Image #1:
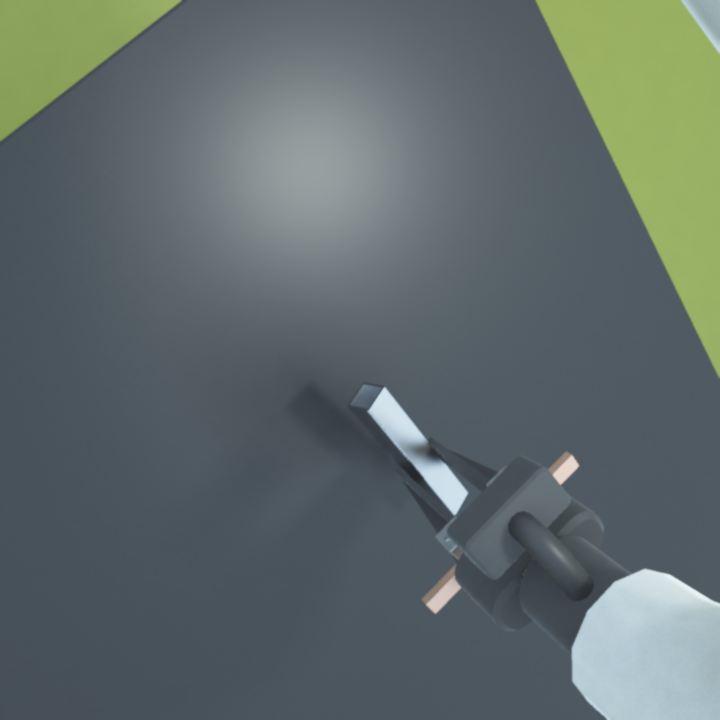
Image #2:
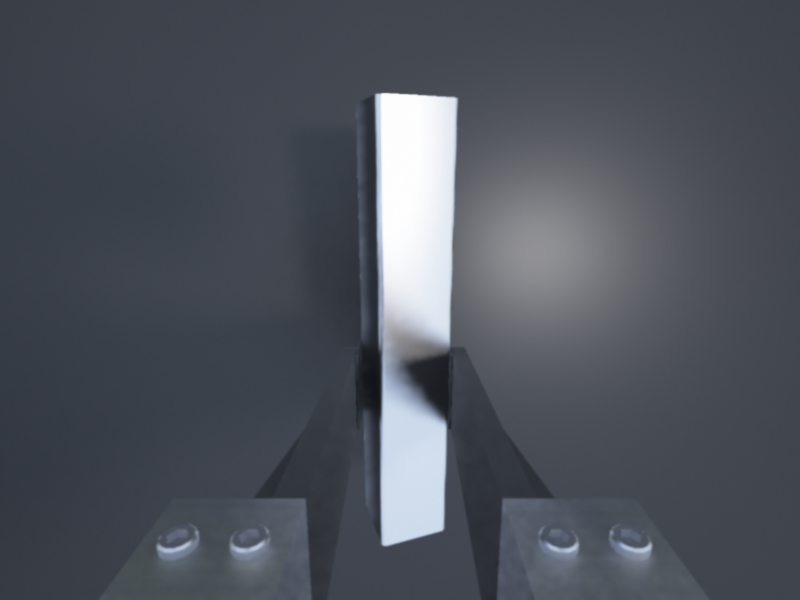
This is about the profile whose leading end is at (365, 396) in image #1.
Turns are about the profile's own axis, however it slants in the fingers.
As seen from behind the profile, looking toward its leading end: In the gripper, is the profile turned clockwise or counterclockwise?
clockwise
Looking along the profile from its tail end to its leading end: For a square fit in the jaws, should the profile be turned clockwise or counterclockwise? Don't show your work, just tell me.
counterclockwise
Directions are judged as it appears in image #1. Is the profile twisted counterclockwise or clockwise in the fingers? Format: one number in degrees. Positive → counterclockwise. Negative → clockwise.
19
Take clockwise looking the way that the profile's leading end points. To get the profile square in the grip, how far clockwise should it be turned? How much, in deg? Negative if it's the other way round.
-19
